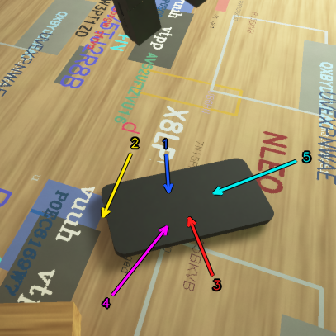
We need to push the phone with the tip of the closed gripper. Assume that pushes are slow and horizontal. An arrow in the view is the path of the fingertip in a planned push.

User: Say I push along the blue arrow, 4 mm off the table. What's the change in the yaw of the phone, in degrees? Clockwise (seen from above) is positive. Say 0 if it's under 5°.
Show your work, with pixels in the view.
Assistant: The push goes from (166, 155) to (168, 191).
In the view, it goes mostly down.
The center of mass is at (184, 203).
The push's line passes left of the center of mass.
Pushing down, left of the center of mass, turns it counterclockwise.
Answer: -19
